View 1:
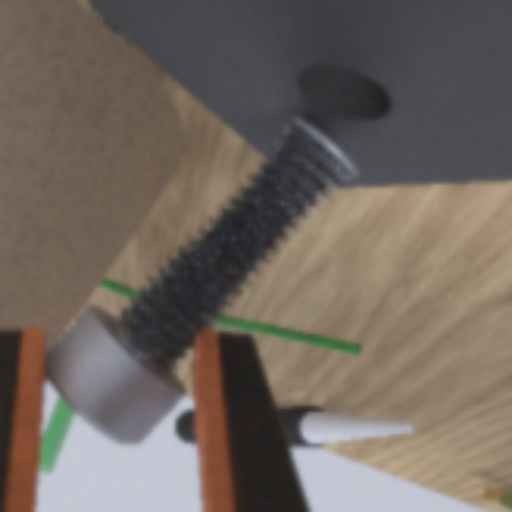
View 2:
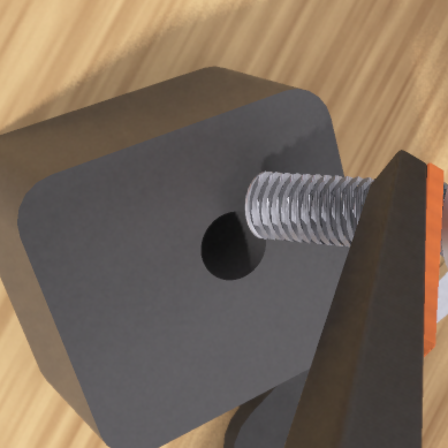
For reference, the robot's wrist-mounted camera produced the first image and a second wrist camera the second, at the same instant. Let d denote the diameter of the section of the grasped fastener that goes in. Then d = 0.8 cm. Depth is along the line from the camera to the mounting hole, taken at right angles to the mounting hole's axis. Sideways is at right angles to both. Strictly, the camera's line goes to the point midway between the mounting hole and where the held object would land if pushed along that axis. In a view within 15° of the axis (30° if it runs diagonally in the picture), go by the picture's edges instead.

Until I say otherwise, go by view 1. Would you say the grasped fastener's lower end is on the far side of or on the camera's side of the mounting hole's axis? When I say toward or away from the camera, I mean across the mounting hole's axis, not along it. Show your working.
View 1: tip at (327, 143), mounting hole at (344, 93)
View 2: tip at (262, 205), mounting hole at (234, 246)
Let g be the gap along the axis, d the offset away from view 1's camera, and s the offset to the right in view 1
s ≈ 0.2 mm
In view 1 it looks 4.3 mm out along the axis: 0.89 g + 0.46 d = 4.3
In view 2 it looks -5.7 mm across the axis (down is positive): -1.0 d + 0.06 s = -5.7
Solving: g = 1.9 mm, d = 5.7 mm
=> far side

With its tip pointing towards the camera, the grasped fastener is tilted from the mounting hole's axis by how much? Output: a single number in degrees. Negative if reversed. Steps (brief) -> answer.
If it were straight, the grasped fastener would be seen about 65° from end-on
It's seen about 85° from end-on
Its tail end leans 85 - 65 = 20° away from the camera, so its tip points towards the camera
=> 20

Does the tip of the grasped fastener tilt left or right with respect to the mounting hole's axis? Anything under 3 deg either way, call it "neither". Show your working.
Tip at (327, 143)
30 mm back along its center line: (103, 388)
If it were straight, that would be at (208, 456)
The difference has a component of 128.6 px left
At about 11.1 px/mm, that's 128.6 / 11.1 = 11.6 mm
Its tail end leans asin(11.6 / 30) = 23° that way, so its tip points right
=> right

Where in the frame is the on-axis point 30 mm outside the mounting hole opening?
(219, 423)

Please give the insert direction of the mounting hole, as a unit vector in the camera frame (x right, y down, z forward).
[0.36, -0.92, 0.13]

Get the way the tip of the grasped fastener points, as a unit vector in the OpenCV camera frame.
[0.66, -0.71, -0.23]

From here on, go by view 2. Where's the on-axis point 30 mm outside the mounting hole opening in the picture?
(379, 325)

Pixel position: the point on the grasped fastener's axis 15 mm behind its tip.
(379, 214)

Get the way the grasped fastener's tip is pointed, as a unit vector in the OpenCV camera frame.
[-0.93, -0.10, 0.36]

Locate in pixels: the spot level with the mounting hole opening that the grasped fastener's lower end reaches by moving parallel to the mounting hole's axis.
(254, 201)

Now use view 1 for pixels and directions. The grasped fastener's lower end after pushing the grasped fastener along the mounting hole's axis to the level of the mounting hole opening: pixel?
(335, 123)

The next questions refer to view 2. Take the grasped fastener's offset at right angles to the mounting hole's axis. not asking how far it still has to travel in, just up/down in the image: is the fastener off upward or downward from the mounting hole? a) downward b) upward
b

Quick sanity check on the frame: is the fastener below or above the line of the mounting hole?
Above
